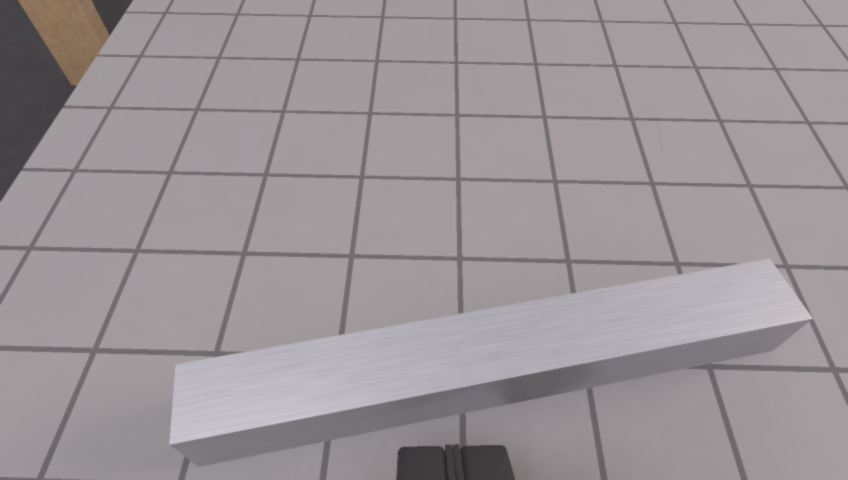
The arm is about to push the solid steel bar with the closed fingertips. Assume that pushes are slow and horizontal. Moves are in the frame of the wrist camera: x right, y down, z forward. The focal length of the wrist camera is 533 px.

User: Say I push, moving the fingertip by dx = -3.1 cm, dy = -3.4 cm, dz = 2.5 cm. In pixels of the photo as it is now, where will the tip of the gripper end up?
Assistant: (359, 344)

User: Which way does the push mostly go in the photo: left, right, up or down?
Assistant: up

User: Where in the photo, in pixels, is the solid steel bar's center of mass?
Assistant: (499, 357)

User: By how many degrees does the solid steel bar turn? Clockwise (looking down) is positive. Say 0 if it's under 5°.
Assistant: 16
